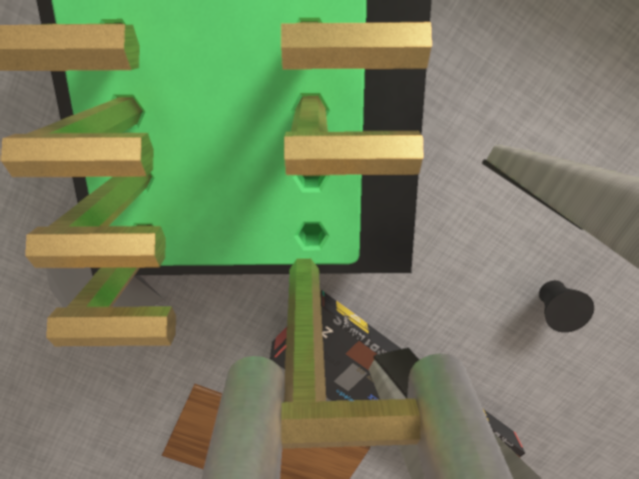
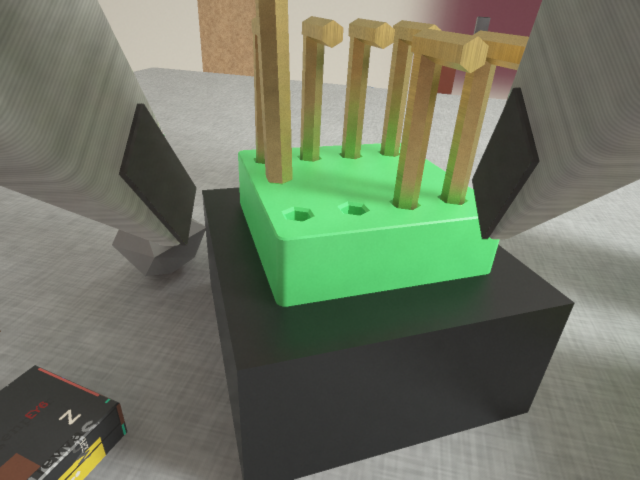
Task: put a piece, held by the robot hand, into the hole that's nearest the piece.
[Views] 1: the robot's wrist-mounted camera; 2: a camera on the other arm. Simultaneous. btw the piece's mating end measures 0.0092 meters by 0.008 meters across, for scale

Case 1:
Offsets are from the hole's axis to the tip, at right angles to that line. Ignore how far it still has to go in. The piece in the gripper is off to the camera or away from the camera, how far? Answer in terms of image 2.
Away from the camera, 0.9 mm.
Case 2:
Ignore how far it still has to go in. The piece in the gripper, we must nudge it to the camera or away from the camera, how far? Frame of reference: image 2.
To the camera, 0.9 mm.
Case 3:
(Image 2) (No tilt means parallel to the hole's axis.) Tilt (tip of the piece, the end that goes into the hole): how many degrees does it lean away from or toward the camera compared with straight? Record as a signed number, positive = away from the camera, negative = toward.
2°
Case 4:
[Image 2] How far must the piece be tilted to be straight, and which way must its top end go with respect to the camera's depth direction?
2 degrees, top end away from the camera
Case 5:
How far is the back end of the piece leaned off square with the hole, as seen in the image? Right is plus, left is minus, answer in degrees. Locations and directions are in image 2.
-2°
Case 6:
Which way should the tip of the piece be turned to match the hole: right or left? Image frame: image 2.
Left
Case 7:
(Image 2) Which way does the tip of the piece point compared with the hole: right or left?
Right
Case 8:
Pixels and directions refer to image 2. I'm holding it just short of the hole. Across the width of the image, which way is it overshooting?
To the left.
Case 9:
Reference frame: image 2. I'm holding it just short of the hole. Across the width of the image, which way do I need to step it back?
To the right.
